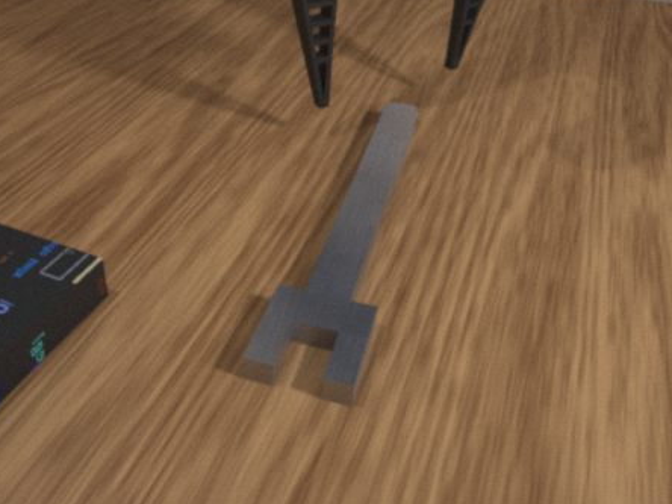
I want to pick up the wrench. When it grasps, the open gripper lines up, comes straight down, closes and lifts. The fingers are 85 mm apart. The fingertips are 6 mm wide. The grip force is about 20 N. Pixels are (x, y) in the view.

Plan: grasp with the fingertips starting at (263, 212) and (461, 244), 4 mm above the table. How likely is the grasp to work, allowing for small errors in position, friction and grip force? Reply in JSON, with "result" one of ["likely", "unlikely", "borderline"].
{"result": "likely"}
